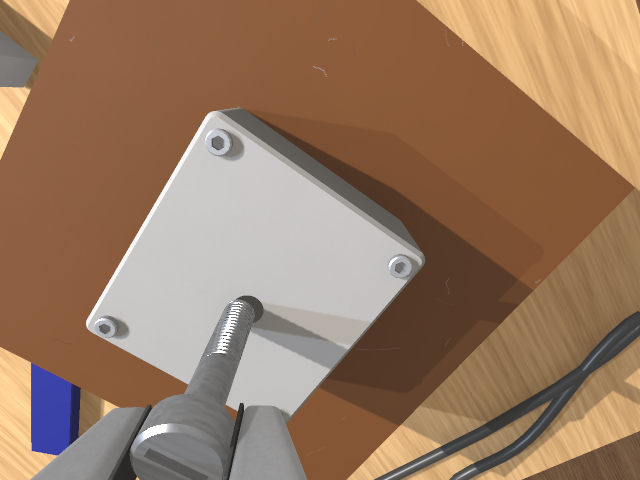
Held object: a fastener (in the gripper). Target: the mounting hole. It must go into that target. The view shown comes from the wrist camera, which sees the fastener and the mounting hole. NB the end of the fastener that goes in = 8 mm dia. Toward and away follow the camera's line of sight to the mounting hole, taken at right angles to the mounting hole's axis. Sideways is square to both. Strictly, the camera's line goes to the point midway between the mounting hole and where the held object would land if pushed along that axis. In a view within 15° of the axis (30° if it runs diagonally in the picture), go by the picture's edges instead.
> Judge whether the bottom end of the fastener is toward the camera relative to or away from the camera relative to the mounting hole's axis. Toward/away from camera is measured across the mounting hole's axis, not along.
away
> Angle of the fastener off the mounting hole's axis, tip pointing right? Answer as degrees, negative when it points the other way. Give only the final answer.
1
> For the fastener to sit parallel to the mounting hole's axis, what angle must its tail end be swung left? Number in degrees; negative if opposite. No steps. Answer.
-1
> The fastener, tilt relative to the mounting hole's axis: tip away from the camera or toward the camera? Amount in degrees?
0 deg
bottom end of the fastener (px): x=239, y=312
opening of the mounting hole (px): x=247, y=309
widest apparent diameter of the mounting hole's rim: 32 px
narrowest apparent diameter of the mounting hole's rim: 28 px
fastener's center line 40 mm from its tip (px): x=190, y=436
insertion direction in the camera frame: [0.00, -0.34, 0.94]
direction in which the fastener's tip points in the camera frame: [0.02, -0.34, 0.94]
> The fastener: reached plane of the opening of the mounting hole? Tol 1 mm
yes
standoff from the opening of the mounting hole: 0.2 mm
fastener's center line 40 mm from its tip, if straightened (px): x=195, y=435
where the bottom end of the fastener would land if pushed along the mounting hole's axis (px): x=240, y=312
